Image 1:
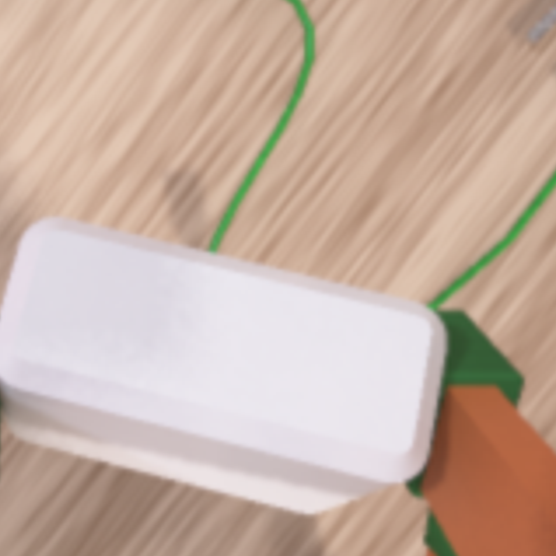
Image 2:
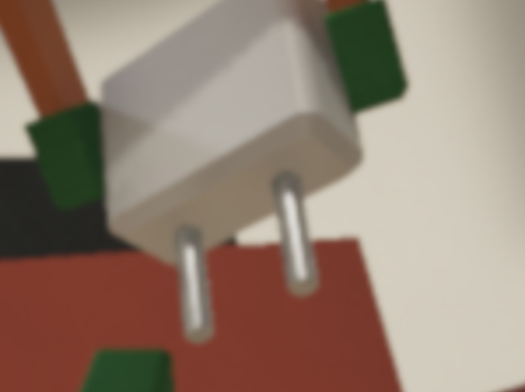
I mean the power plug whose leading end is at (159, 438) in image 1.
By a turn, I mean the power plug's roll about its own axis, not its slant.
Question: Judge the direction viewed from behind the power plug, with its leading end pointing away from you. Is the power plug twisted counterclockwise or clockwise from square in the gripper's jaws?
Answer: Clockwise
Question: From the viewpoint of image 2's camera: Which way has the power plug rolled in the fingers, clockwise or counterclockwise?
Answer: Counterclockwise
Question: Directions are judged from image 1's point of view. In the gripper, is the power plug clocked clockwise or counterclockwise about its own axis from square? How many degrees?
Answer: 14.9 degrees clockwise
